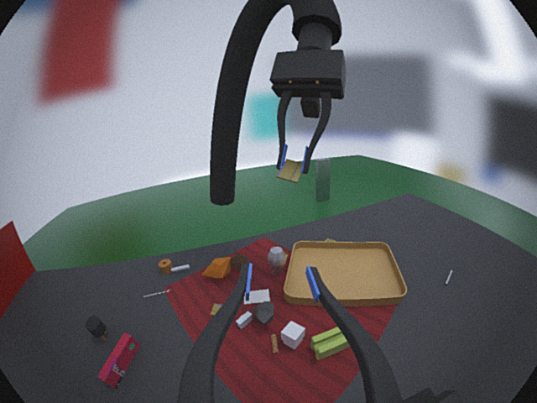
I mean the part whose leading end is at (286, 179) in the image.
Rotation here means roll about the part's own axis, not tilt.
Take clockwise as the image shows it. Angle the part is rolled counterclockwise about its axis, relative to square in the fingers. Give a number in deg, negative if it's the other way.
-9
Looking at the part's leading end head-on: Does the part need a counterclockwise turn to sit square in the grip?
yes
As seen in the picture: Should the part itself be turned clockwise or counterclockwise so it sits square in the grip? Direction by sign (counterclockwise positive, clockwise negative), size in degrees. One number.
+9
